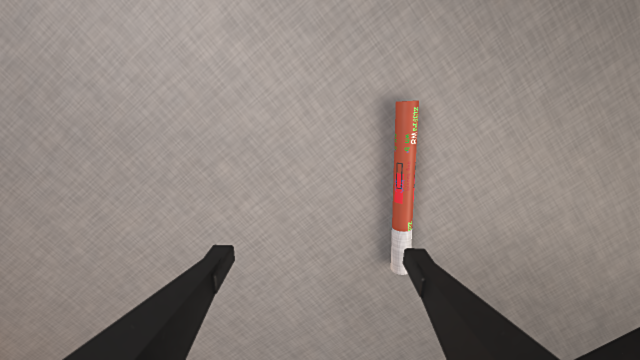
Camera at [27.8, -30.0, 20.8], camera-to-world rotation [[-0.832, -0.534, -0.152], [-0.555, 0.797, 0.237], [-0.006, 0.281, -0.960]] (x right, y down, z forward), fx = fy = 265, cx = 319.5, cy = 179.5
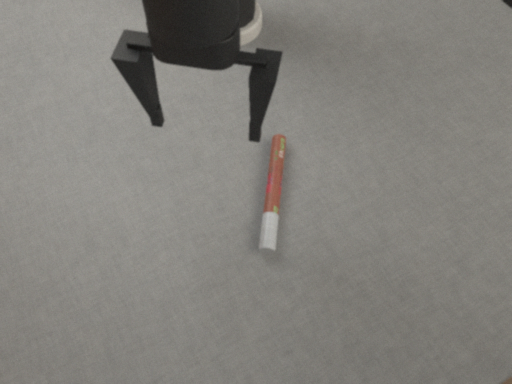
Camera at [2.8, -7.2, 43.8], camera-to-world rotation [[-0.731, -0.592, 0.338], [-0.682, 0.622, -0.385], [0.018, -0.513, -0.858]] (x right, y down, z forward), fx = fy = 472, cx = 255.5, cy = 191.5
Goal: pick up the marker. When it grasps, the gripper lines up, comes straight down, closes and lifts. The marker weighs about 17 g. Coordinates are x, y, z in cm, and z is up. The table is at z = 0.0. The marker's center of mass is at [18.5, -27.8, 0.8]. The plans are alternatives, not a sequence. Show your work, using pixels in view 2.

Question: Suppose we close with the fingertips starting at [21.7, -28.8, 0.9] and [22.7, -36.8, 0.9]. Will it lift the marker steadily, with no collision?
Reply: Open fingertips: [258, 167] and [297, 121]
Their height above the table: 0.9 cm
Way in: clear.
The fingers overlap it by 0.7 cm from their tips.
They meet a corner or a slope.
That's too steep for friction to hold.
Answer: No

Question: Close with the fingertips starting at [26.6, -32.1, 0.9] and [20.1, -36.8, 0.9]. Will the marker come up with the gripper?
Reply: Open fingertips: [246, 126] and [315, 134]
Their height above the table: 0.9 cm
Way in: clear.
Between the pads: nothing. They close 0.9 cm to the side of it.
Answer: No.

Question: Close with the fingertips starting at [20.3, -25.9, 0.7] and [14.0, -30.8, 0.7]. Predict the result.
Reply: Open fingertips: [248, 192] and [324, 199]
Their height above the table: 0.7 cm
Way in: clear.
The fingers overlap it by 0.9 cm from their tips.
Width at the pads: 1.6 cm
Once gripped, the pads press on it head-on.
Weight: about 17 g
Center of mass: [273, 191], 0.4 cm horizontally from the middle of where it's gripped
The pads can hold that.
Answer: It's held firmly, and lifts cleanly.
